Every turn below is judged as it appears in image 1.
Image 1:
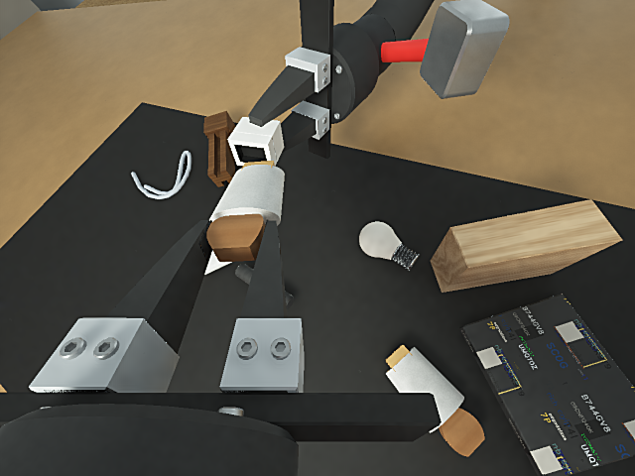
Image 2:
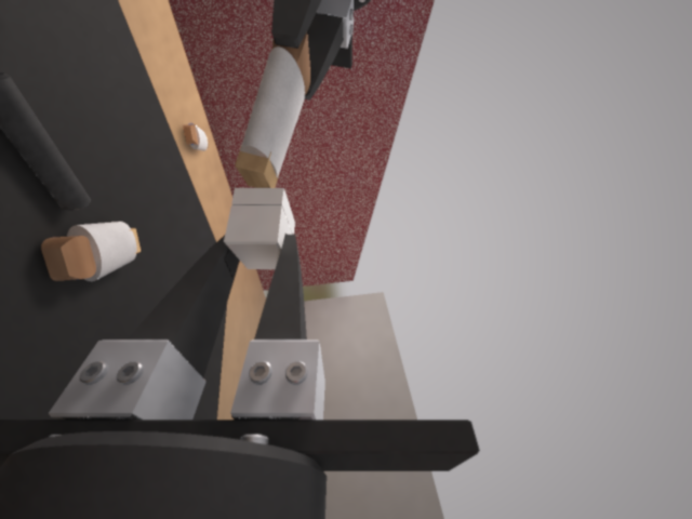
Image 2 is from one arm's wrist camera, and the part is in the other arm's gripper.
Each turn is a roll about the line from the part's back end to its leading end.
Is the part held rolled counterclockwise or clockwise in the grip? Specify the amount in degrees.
Counterclockwise, 4.8 deg
